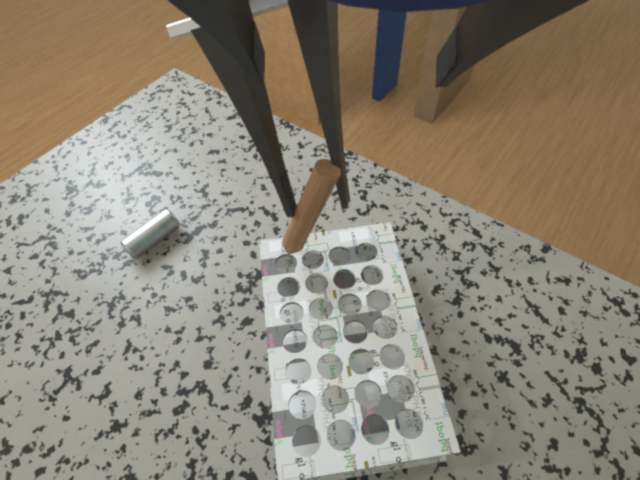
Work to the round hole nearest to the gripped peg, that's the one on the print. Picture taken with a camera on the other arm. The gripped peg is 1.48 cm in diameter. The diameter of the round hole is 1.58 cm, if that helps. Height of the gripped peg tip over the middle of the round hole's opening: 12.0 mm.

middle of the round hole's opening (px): (285, 263)
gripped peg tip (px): (289, 250)
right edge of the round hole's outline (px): (296, 261)
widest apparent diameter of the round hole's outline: 23 px
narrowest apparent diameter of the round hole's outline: 19 px
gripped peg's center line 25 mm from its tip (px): (299, 229)
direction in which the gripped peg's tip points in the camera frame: [-0.31, 0.55, 0.78]
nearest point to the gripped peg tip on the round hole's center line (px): (284, 254)
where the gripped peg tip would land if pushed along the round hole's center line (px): (291, 259)
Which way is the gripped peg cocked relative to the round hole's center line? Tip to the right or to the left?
left
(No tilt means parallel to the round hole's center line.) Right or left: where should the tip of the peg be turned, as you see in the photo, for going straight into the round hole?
right
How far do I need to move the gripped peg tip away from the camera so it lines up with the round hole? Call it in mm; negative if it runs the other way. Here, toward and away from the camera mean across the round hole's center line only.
-2
